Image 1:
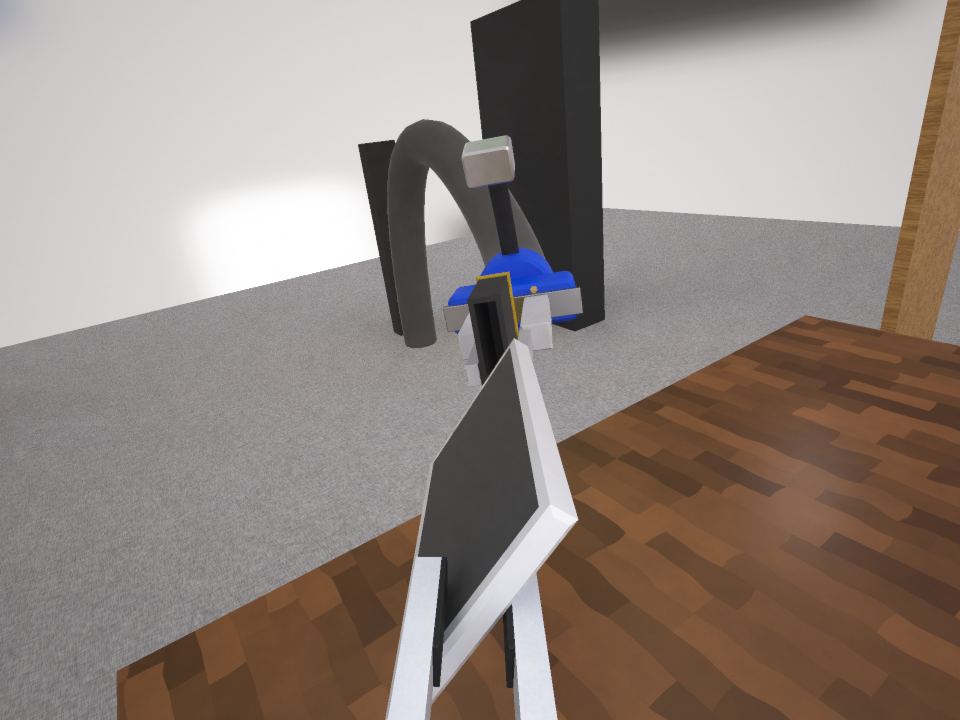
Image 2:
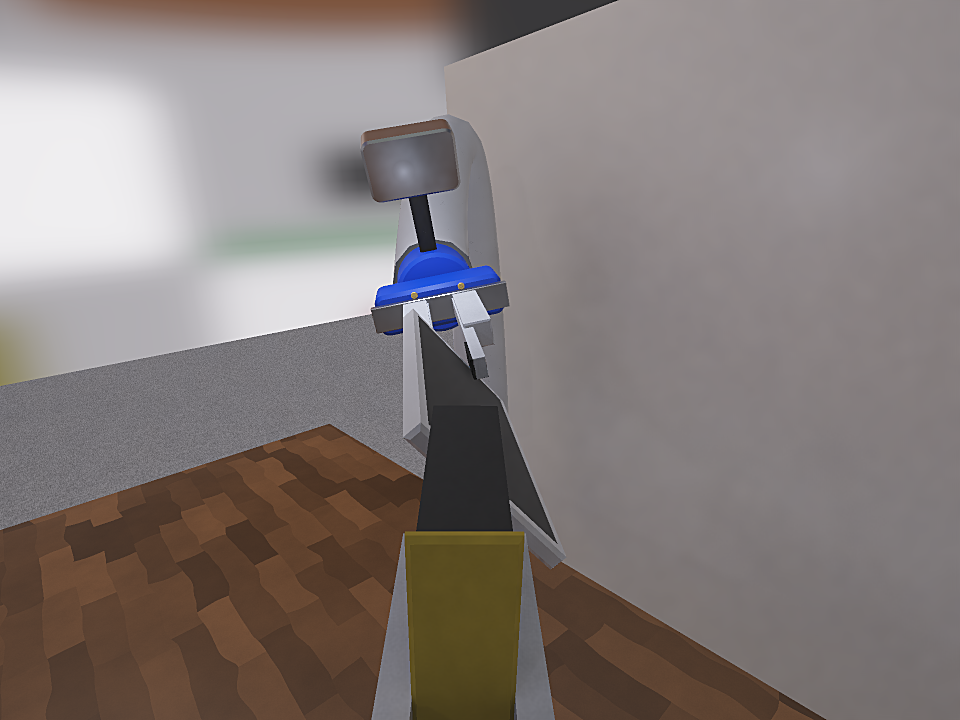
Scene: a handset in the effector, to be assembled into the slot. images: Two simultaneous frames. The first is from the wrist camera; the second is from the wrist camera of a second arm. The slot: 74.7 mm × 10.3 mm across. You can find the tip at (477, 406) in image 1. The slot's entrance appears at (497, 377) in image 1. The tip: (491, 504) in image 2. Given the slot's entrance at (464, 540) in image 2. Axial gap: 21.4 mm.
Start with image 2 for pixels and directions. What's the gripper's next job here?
Swing the handset's rear end 6.5° right, pivoting on its tip. Twist it 41.5° counterclockwise, as seen from its rear end. Shift the handset 8.1 mm left and 4.7 mm toward the camera. Then guide it straight in.
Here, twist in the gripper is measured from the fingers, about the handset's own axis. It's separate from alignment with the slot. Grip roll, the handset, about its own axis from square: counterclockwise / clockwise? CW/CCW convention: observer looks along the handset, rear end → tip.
Clockwise
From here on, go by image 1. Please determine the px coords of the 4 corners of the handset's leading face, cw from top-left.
(514, 341), (522, 346), (442, 466), (435, 462)
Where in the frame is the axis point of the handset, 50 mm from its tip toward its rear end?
(476, 462)
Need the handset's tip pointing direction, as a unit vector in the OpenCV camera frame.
[0.00, -0.32, 0.95]
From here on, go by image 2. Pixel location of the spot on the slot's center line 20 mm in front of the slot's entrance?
(464, 495)
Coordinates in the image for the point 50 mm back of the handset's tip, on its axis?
(471, 427)
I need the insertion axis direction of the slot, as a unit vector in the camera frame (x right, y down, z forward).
[0.02, 0.36, -0.93]
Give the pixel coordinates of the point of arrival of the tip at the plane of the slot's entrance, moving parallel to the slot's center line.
(495, 553)
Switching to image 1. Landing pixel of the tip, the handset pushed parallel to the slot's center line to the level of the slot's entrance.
(482, 387)
